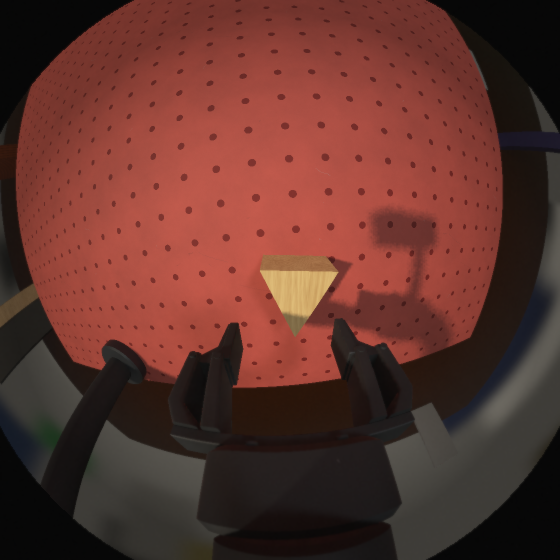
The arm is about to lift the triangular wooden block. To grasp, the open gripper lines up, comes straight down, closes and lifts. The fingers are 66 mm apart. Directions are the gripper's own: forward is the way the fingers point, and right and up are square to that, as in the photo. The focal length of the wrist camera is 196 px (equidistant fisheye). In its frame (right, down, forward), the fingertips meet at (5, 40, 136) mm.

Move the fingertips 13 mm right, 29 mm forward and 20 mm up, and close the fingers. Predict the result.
It's held firmly, and lifts cleanly.

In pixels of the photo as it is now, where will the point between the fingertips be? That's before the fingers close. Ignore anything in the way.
(300, 291)

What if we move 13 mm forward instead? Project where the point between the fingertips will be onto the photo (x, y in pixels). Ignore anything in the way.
(286, 324)

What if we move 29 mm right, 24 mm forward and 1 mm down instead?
(320, 316)

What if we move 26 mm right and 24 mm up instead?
(325, 305)

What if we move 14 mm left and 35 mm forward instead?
(268, 310)
